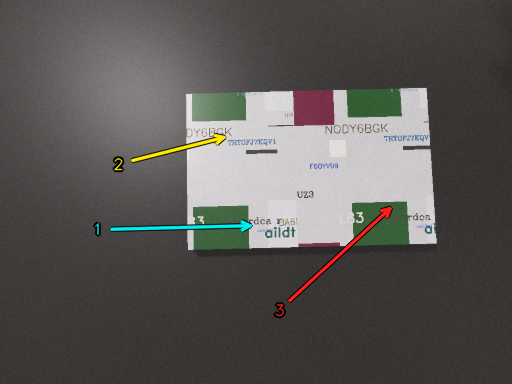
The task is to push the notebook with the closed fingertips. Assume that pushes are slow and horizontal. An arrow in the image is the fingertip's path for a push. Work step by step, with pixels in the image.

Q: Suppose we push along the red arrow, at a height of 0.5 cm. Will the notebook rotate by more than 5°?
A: Center of mass: [307, 168]
Path: [289, 300] to [390, 208]
Looking along the push, its line passes 4.7 cm right of the center of mass.
Pushing on the right turns it counterclockwise.
Answer: Yes.
